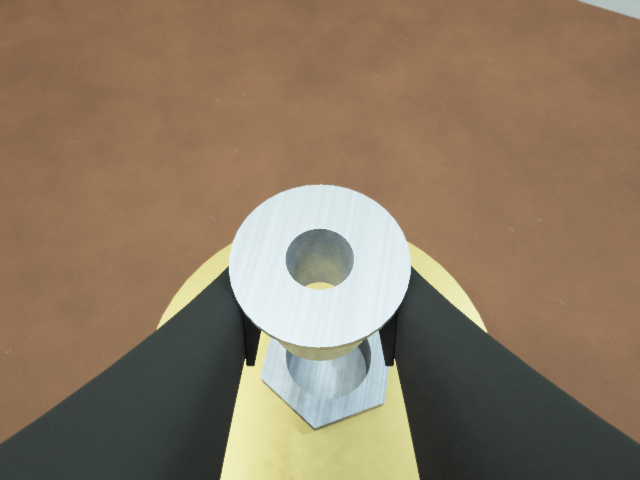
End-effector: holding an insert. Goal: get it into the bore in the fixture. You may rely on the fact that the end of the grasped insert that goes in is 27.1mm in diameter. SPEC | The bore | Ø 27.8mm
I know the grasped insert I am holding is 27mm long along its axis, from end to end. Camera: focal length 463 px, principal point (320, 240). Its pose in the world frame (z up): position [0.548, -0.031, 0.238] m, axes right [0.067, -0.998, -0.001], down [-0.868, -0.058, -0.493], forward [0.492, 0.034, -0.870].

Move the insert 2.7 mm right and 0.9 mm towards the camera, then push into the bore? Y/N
Yes. It's already straight, so go ahead.
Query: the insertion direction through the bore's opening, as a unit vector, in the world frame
[0.00, 0.00, -1.00]
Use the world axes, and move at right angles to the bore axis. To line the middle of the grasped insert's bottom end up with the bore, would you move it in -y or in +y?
-y
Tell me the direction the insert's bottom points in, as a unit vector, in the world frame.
[0.00, 0.00, -1.00]
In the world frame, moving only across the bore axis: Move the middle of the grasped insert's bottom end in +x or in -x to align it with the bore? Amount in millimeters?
0.8 mm -x
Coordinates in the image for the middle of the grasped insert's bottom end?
(320, 307)
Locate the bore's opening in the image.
(328, 354)
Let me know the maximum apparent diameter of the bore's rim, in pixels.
86
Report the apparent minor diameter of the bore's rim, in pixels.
84
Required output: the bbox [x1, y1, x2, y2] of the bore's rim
[285, 313, 371, 398]
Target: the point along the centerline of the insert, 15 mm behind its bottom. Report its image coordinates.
(319, 283)
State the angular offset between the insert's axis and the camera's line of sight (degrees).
21
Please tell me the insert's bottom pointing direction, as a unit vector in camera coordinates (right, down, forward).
[0.00, 0.49, 0.87]
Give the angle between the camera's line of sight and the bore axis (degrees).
16
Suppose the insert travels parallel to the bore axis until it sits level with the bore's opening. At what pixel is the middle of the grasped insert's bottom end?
(320, 351)
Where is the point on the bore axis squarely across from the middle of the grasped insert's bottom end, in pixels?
(330, 311)
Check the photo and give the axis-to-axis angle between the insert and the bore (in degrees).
0
